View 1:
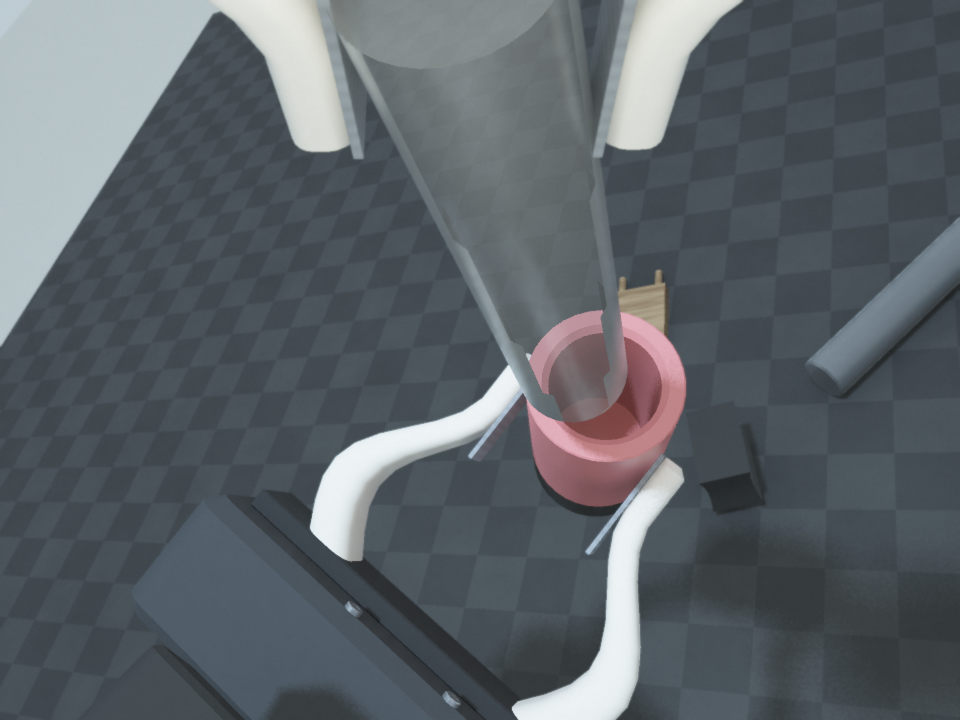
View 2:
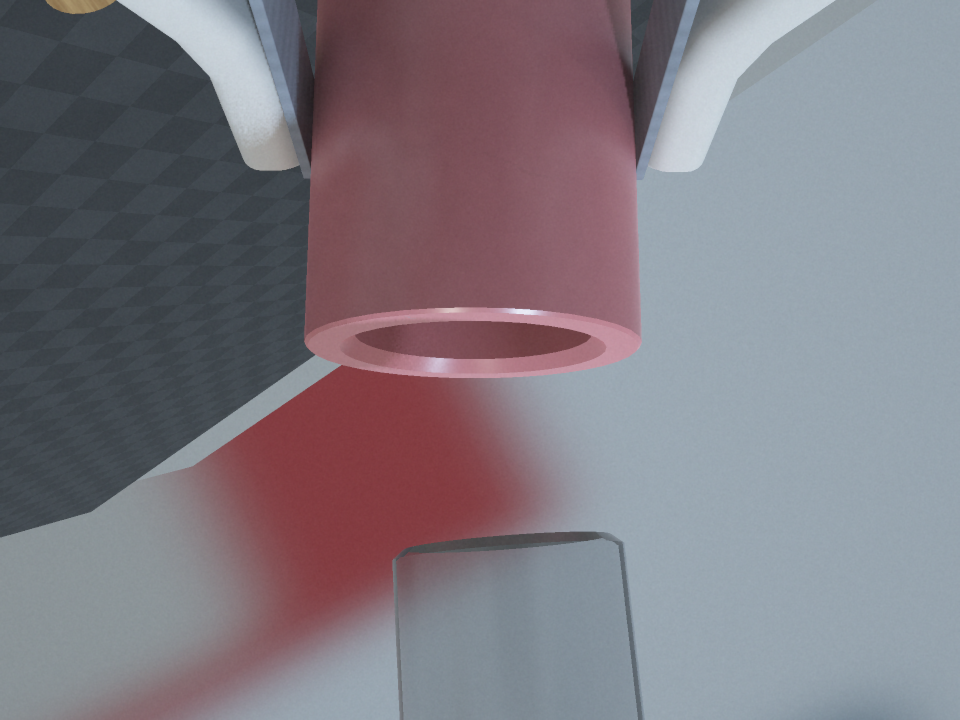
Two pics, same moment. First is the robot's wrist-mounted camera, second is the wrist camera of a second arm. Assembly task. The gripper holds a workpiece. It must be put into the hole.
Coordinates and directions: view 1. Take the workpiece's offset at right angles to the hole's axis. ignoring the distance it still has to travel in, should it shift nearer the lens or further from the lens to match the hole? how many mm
further from the lens, 5.3 mm
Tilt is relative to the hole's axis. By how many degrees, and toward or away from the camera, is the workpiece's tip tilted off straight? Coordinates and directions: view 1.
2 degrees, away from the camera.
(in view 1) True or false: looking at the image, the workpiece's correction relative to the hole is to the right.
True
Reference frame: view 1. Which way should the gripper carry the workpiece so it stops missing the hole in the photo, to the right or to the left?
It should carry it to the right.
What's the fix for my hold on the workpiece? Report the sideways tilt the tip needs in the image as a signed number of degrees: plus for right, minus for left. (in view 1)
-6°
